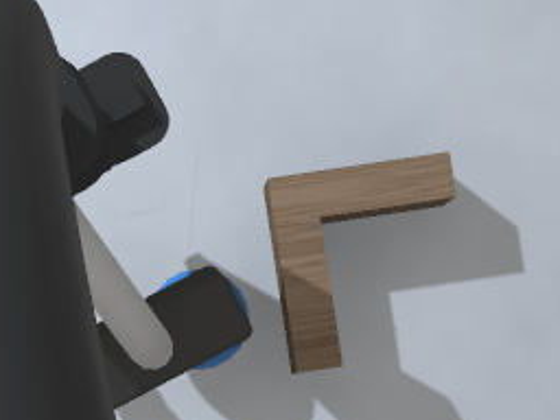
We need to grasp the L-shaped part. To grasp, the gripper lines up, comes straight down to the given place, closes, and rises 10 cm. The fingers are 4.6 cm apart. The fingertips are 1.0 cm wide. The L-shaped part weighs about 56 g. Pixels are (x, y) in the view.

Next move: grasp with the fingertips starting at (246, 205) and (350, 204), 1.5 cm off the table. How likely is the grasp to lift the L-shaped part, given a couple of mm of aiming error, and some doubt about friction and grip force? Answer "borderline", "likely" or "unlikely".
unlikely
